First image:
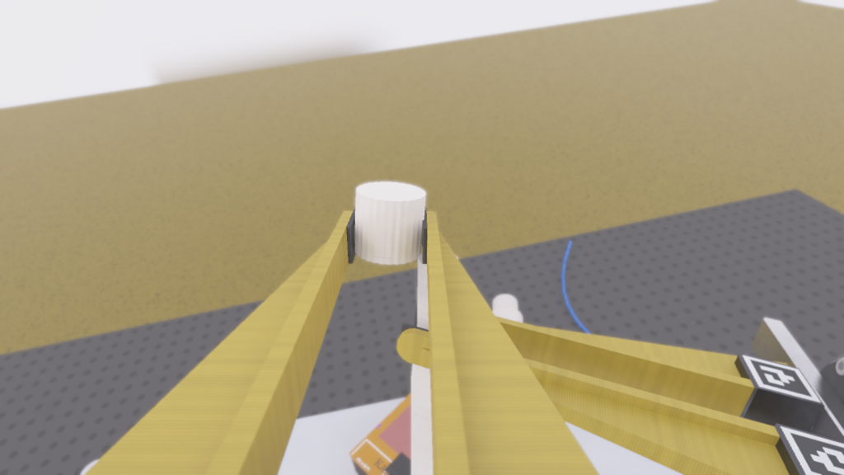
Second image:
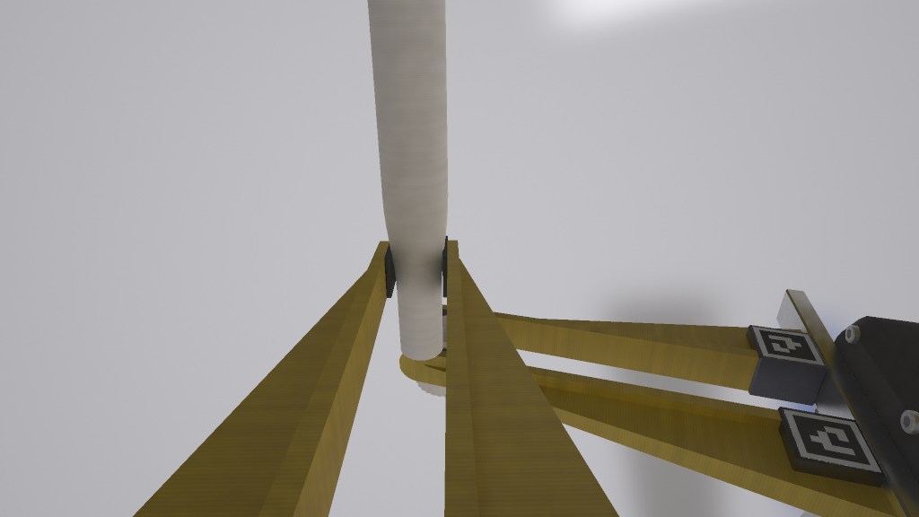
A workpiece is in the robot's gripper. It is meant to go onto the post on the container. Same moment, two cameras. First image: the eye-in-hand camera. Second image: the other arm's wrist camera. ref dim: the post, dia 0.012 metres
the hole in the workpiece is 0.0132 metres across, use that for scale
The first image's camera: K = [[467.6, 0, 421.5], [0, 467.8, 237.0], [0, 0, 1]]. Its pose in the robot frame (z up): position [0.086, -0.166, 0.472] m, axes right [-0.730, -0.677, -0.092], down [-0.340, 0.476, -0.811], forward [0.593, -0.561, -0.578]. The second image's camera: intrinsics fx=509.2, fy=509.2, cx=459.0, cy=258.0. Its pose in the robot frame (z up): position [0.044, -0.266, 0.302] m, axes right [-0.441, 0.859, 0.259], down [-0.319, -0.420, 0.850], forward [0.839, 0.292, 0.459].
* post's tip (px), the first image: (438, 258)
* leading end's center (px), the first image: (387, 250)
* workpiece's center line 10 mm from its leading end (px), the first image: (389, 217)
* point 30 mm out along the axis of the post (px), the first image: (440, 157)
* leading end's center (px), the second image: (446, 330)
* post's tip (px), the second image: (422, 347)
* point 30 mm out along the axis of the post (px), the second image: (425, 426)
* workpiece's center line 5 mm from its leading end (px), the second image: (446, 344)
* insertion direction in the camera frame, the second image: [0.00, -0.89, -0.45]
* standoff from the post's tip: 3.4 mm
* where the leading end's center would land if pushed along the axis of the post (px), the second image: (446, 321)
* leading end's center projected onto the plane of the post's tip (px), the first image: (388, 261)

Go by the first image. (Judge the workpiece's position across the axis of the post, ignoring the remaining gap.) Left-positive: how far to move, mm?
-14.6 mm

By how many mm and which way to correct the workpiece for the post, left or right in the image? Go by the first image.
14.6 mm right

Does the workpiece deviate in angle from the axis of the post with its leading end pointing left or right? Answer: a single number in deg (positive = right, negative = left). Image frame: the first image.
-4

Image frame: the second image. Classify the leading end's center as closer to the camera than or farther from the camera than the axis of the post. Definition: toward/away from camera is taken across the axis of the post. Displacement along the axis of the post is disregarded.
farther
